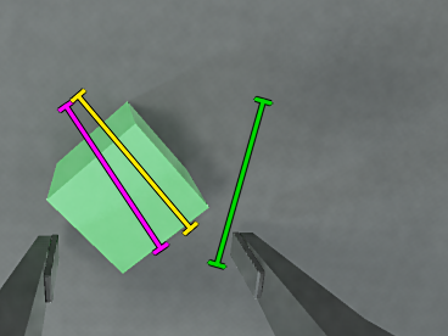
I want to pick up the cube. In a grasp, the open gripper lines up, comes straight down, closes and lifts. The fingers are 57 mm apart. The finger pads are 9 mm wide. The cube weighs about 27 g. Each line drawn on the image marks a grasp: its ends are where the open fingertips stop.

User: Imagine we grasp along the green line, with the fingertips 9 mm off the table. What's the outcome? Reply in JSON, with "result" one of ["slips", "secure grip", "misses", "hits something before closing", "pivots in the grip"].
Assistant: {"result": "misses"}
